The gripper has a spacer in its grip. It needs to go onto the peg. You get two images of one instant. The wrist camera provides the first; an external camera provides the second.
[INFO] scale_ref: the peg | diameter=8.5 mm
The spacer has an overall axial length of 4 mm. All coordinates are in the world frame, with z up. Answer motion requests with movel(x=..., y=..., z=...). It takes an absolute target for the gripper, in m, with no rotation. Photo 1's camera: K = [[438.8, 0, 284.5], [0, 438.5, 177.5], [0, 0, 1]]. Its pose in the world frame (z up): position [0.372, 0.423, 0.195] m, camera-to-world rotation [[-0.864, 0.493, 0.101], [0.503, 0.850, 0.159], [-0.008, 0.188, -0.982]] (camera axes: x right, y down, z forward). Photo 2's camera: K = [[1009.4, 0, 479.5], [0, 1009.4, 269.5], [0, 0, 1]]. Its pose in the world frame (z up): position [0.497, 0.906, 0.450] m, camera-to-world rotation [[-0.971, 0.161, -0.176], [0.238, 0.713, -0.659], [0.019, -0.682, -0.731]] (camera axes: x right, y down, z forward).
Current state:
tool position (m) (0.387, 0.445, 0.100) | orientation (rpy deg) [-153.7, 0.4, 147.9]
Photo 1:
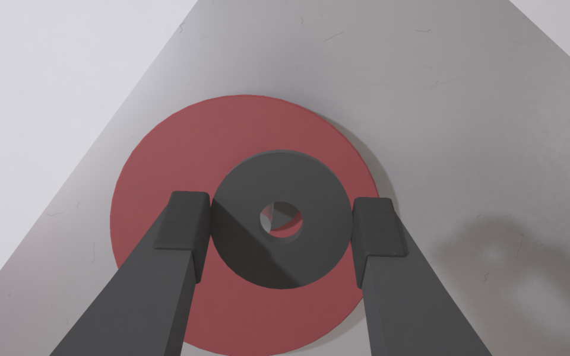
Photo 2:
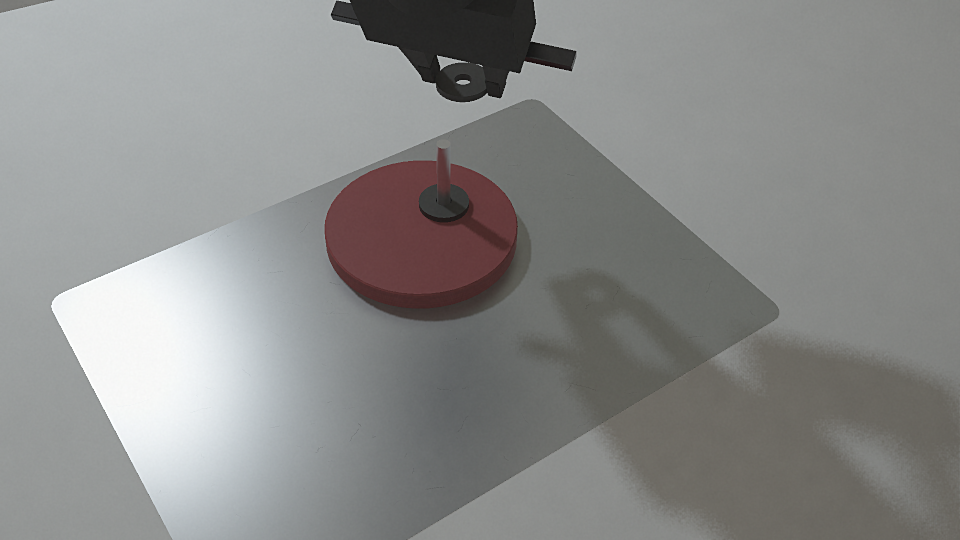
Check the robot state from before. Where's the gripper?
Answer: (0.387, 0.445, 0.100)

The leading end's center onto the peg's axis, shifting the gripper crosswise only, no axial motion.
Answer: movel(x=0.401, y=0.452, z=0.100)

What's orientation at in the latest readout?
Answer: [-153.7, 0.4, 147.9]
